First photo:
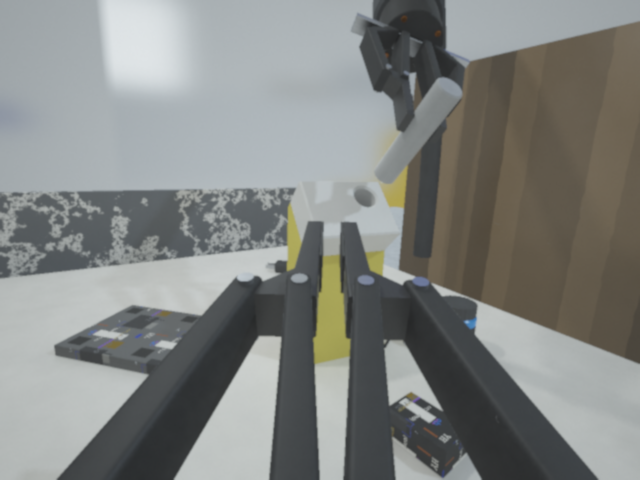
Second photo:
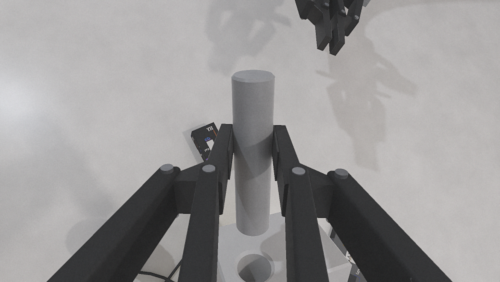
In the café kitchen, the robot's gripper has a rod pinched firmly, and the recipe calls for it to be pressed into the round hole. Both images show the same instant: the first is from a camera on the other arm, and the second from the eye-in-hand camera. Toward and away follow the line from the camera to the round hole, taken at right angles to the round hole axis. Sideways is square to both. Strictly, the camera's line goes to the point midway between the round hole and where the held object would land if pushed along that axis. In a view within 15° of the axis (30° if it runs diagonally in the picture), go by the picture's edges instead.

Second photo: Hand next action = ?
Move the rod 2 mm to the right and 3 mm toward the viewer. Then guide it straight in.
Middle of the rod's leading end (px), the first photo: (383, 175)
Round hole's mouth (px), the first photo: (365, 196)
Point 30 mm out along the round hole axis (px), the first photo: (380, 175)
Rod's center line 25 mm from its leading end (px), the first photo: (398, 155)
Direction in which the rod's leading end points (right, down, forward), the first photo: [-0.34, 0.50, 0.79]
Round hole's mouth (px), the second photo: (254, 266)
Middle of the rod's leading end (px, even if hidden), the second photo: (252, 224)
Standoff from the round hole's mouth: 33 mm
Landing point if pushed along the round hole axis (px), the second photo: (251, 262)
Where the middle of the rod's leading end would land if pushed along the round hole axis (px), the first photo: (367, 199)
